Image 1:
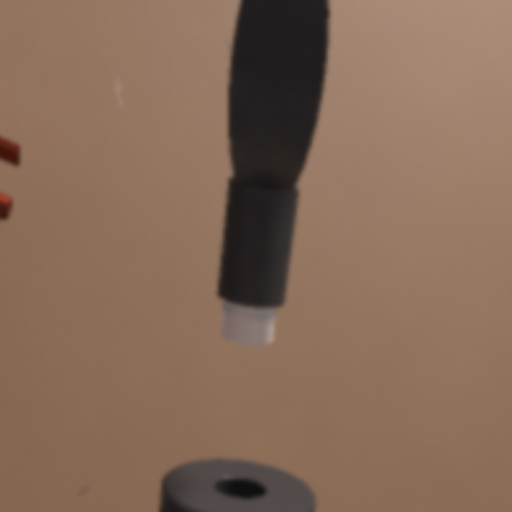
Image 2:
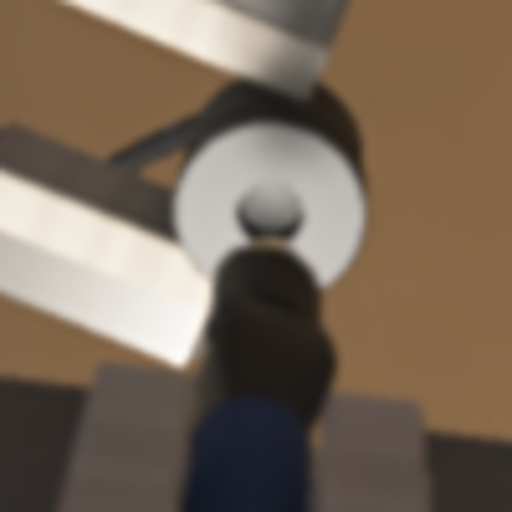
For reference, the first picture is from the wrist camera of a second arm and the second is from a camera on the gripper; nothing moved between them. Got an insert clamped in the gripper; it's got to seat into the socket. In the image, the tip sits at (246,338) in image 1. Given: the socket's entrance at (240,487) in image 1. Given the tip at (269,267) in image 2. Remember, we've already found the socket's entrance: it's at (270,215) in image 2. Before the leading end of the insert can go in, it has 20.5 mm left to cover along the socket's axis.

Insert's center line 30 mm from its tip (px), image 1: (277,77)
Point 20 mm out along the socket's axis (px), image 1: (258,344)
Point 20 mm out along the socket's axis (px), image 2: (263,279)
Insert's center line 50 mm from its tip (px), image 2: (246,502)
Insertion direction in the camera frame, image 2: [-0.06, -0.39, 0.92]
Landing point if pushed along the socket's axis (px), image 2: (276,203)
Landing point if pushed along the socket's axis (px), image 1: (228,485)
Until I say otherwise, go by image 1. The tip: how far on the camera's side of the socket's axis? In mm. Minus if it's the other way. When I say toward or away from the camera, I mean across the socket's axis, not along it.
-0.1
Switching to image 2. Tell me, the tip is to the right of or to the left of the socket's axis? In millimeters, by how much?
Right, 0.6 mm
